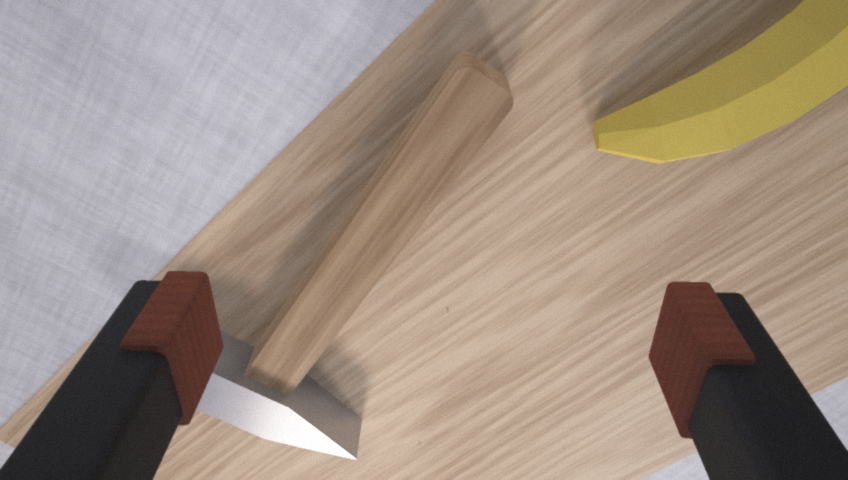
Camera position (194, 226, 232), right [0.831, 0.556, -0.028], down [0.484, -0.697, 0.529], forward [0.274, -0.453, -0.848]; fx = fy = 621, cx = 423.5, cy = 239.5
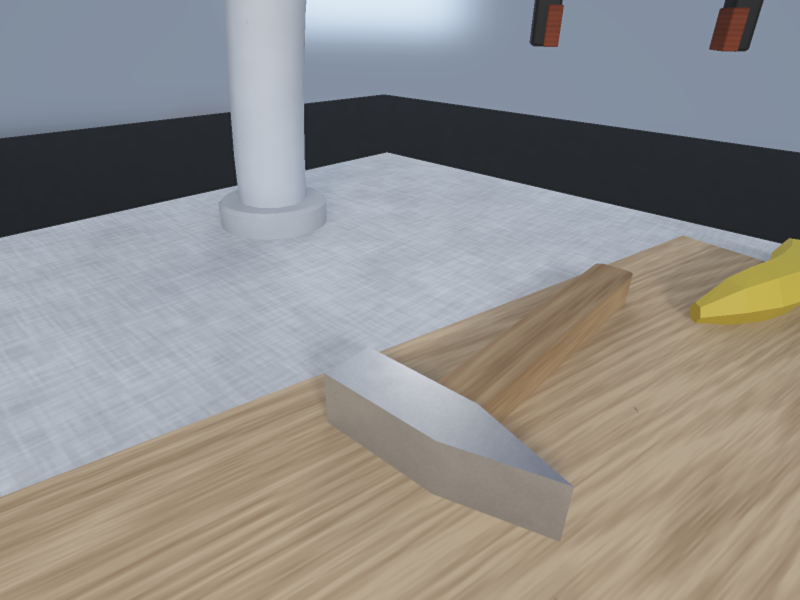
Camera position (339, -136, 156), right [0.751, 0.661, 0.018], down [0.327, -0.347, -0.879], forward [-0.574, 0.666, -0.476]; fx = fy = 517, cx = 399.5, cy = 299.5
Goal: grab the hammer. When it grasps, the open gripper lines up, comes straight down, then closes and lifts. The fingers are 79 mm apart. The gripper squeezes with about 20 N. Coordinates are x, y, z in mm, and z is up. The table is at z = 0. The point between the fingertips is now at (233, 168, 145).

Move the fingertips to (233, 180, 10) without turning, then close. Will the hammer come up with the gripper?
No

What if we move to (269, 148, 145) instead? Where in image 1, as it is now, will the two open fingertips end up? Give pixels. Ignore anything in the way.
(334, 447) and (711, 457)
